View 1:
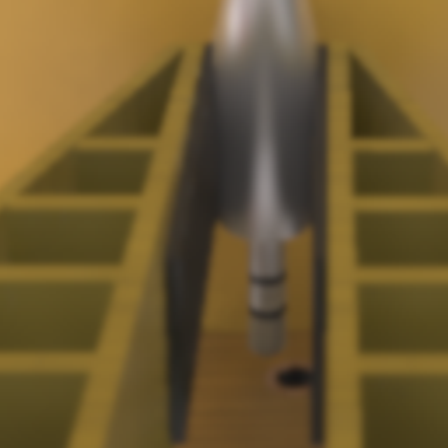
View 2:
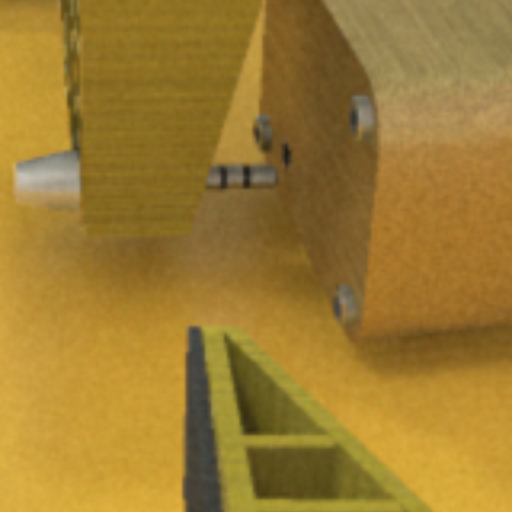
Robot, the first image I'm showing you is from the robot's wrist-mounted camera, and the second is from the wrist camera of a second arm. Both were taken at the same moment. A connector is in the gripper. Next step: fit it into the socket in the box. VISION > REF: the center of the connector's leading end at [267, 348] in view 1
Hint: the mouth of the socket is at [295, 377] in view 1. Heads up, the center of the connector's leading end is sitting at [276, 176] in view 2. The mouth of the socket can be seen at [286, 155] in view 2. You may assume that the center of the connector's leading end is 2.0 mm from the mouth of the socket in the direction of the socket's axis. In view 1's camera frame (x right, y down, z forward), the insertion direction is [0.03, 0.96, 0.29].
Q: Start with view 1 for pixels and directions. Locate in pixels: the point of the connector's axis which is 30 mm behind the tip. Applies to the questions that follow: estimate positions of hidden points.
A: [265, 50]

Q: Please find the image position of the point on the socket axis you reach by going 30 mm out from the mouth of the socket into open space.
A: [281, 72]

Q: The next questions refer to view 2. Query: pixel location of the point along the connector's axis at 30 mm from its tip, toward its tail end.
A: [71, 181]

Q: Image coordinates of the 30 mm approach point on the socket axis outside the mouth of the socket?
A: [84, 173]

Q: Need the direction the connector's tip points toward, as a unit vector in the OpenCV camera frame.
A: [0.99, -0.03, 0.14]

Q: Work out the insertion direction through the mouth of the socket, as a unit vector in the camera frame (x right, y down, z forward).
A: [0.98, -0.09, 0.15]

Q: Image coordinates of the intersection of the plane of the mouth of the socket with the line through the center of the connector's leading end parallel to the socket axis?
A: [289, 174]

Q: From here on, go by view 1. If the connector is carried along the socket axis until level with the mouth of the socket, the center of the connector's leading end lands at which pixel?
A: [268, 367]

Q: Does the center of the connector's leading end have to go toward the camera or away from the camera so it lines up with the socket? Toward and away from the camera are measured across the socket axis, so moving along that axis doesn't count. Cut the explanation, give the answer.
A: Toward

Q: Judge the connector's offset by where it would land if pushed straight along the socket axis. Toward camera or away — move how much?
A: 2.0 mm toward the camera.

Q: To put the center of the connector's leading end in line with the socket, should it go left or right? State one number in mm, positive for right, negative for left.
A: 2.4

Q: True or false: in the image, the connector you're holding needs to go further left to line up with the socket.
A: False

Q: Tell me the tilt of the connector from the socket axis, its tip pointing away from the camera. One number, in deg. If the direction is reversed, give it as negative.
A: 3.1

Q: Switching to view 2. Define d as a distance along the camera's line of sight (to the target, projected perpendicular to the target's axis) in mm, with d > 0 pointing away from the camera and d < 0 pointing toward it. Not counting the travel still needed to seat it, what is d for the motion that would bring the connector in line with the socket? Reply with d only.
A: 1.2
